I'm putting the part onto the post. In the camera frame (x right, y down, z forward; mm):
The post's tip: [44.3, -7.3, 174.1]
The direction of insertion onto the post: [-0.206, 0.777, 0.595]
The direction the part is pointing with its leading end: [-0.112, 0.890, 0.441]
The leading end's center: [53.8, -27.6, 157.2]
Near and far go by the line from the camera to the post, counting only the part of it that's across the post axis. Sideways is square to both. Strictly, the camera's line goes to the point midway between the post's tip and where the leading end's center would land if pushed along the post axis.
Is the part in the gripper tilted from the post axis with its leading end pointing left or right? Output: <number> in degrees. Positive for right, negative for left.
+9
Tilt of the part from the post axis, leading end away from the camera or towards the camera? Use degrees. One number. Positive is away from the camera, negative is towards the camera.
-8
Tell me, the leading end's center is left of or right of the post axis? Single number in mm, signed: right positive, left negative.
+3.9
